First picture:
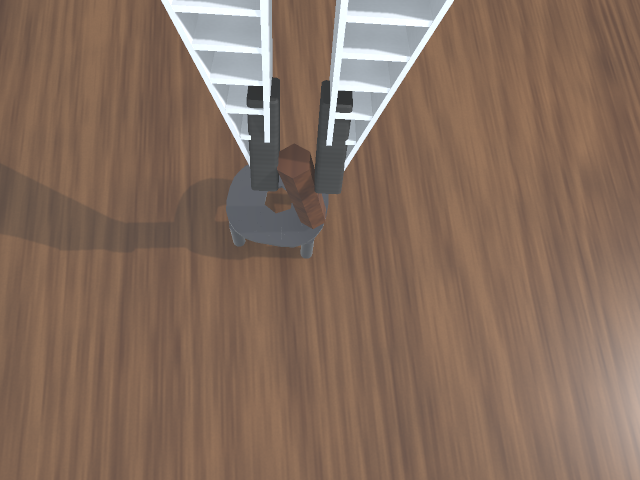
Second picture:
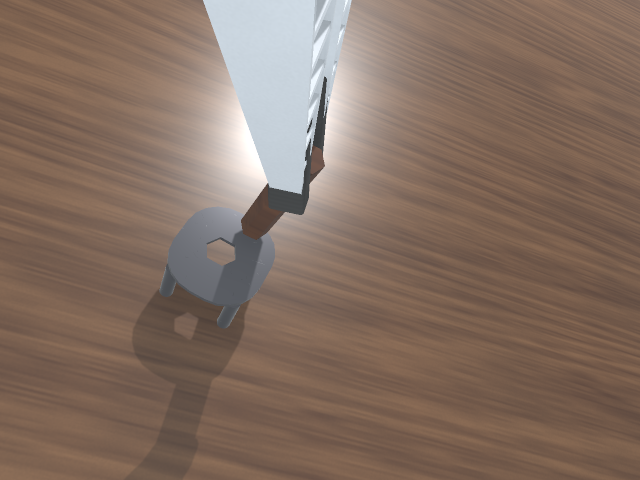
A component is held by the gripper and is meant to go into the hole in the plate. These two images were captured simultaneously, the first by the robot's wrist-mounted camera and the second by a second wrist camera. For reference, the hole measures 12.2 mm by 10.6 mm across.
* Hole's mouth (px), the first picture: [278, 199]
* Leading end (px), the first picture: [313, 215]
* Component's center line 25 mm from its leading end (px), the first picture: [305, 194]
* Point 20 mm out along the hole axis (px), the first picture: [278, 176]
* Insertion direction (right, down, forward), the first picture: [-0.06, 0.34, 0.94]
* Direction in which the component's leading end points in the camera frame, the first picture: [0.10, 0.25, 0.96]
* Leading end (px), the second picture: [254, 226]
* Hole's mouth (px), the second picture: [221, 251]
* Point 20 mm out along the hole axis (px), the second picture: [234, 221]
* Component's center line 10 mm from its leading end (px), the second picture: [262, 216]
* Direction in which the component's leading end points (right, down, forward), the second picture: [-0.40, 0.35, 0.85]
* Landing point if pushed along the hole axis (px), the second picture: [251, 230]
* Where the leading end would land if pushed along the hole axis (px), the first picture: [313, 218]
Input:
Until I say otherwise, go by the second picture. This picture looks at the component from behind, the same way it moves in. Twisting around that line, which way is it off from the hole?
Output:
Counterclockwise.
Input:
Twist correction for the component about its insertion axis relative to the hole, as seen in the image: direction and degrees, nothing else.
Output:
clockwise 8.3°
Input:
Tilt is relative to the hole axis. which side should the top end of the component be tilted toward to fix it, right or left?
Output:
left
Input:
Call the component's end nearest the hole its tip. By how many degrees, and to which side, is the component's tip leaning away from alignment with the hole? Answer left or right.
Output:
5.7 degrees, left
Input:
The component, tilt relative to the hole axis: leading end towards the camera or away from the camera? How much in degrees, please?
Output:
8.6 deg away
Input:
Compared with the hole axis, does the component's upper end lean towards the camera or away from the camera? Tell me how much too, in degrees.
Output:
8.6 deg towards
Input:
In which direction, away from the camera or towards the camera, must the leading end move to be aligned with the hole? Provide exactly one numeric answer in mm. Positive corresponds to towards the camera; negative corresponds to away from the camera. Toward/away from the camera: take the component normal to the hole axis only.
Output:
+14.0
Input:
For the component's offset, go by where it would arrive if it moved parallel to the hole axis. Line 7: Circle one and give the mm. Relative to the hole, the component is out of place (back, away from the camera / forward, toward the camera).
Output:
Back, away from the camera, 14.0 mm
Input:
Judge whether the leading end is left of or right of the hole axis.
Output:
Right
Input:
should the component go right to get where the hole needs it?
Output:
no
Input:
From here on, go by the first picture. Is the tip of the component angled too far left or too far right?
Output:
Too far right
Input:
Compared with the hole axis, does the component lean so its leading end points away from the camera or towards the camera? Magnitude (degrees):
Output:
5.6 deg away
